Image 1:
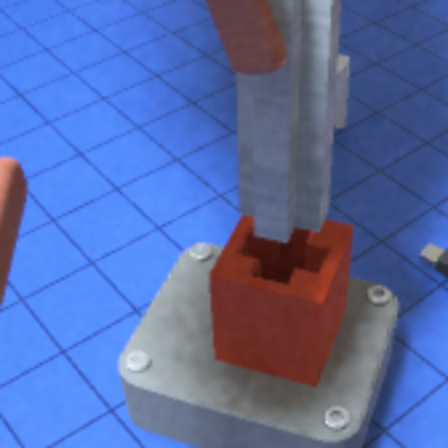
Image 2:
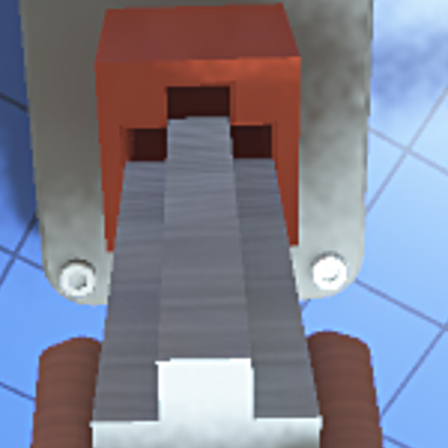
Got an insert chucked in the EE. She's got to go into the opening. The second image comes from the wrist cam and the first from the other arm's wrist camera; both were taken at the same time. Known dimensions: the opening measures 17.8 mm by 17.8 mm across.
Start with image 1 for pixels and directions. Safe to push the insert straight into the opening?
Yes. It's lined up and straight, so slide it straight in.

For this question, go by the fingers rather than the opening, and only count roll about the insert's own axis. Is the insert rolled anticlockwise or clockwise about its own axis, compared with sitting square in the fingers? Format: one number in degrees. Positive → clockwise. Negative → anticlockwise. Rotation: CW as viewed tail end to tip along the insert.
0
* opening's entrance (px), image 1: [283, 249]
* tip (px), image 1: [284, 212]
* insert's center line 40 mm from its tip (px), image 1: [287, 41]
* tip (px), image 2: [200, 189]
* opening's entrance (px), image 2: [199, 158]
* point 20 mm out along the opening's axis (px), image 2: [202, 219]
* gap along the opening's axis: 10.5 mm
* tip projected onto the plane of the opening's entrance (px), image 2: [198, 159]
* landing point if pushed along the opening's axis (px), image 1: [283, 249]
